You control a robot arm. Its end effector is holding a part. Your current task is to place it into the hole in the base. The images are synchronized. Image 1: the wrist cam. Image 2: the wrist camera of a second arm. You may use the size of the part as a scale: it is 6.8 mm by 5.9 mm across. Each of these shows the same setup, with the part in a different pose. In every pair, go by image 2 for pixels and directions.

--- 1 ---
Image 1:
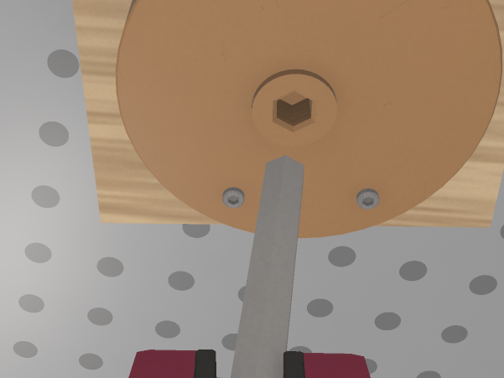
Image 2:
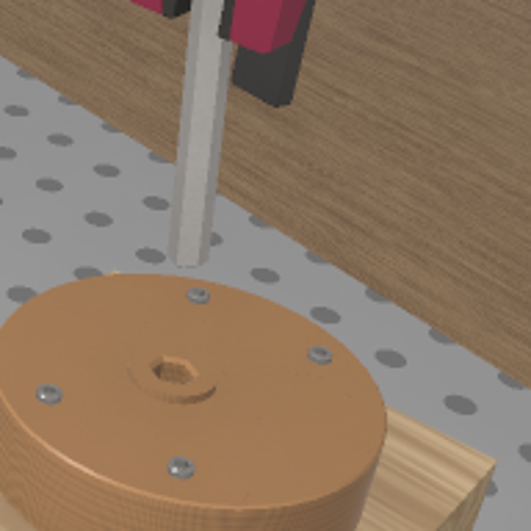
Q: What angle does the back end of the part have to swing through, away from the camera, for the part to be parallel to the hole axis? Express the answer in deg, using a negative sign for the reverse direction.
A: -3

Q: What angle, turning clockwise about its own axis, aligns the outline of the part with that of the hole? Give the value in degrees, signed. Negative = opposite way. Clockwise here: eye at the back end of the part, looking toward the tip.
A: 0

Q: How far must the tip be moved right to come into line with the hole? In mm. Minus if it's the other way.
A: 1.5

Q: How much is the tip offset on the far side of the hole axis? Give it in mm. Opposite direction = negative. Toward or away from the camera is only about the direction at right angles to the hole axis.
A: 2.1
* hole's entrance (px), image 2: (173, 369)
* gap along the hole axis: 19.9 mm

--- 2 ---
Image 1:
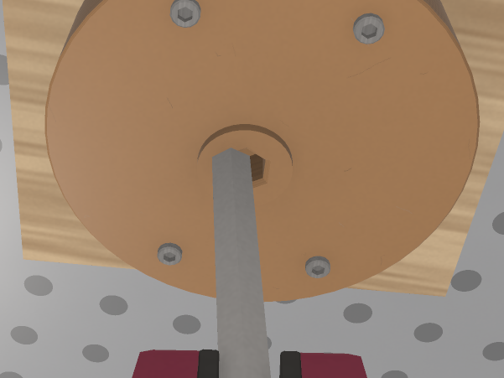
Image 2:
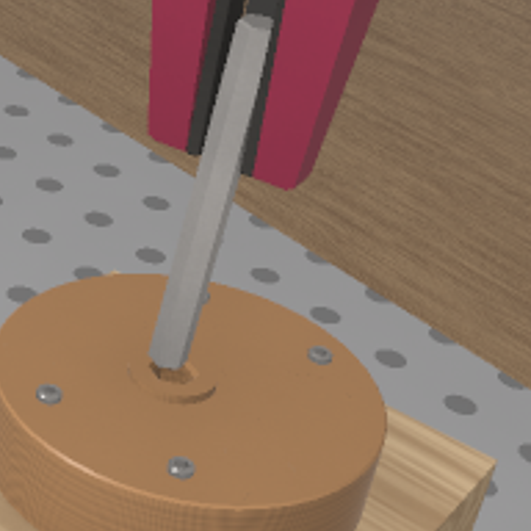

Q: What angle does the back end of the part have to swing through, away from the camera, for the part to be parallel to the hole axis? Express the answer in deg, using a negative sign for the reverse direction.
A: 2

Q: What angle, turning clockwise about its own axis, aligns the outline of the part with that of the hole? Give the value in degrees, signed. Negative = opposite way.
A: 6

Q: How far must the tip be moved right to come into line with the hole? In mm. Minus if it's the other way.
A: 1.5

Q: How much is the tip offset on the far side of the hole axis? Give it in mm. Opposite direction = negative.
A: 2.1
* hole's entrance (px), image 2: (173, 369)
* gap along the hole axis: 0.3 mm

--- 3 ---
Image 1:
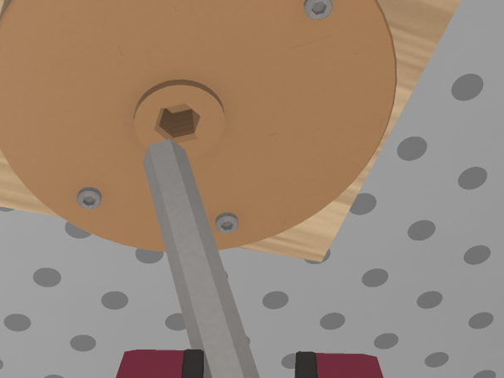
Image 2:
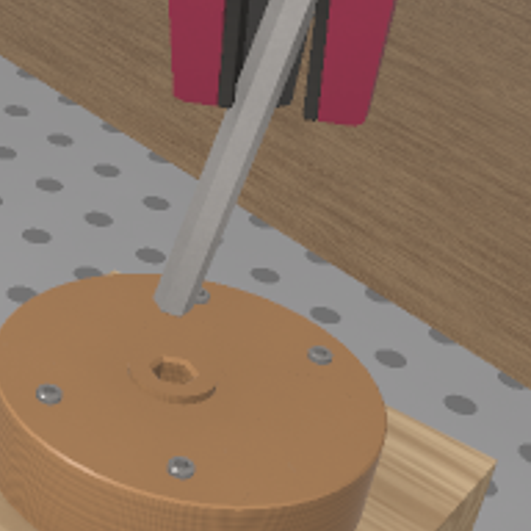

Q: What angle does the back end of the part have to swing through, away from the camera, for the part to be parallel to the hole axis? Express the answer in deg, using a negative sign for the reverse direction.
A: 4

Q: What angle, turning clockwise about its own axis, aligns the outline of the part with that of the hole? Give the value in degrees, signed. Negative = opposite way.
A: 0

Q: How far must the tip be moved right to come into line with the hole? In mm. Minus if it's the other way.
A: 2.6

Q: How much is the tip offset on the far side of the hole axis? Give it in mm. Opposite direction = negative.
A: 2.4
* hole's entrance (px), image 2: (173, 369)
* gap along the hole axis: 10.8 mm

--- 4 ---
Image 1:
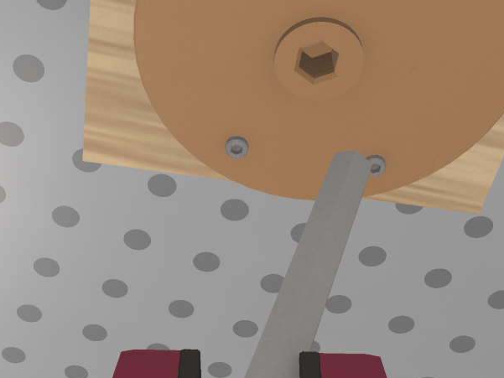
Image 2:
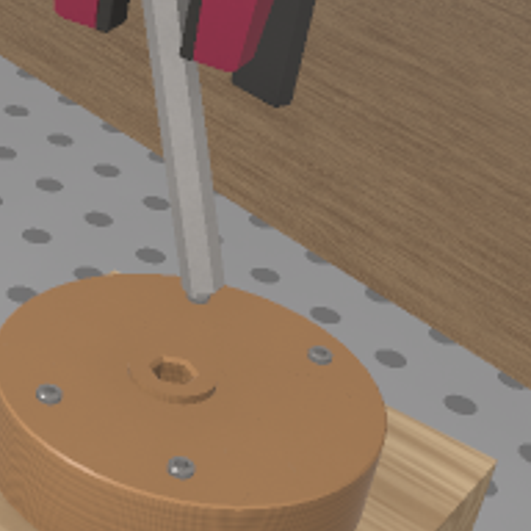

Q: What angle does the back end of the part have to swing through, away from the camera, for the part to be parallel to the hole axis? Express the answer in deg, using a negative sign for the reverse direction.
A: -3

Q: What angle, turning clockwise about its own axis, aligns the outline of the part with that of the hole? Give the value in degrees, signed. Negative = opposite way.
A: 1

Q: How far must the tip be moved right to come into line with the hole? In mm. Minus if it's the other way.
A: -2.0

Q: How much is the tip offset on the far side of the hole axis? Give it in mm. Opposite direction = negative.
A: -7.2
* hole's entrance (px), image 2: (173, 369)
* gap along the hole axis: 20.8 mm

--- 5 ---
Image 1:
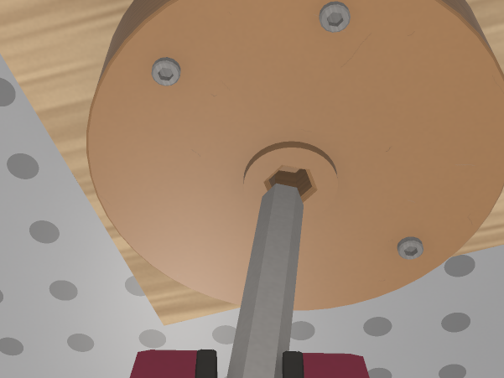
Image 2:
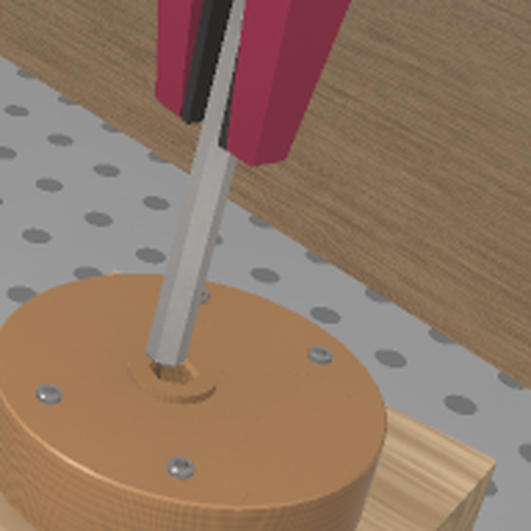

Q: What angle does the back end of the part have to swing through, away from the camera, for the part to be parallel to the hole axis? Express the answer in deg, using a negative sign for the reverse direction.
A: -10

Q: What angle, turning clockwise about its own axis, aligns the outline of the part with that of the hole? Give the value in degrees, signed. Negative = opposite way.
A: 1

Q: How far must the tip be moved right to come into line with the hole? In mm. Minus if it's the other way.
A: 1.9
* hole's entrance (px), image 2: (173, 369)
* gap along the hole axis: 1.8 mm
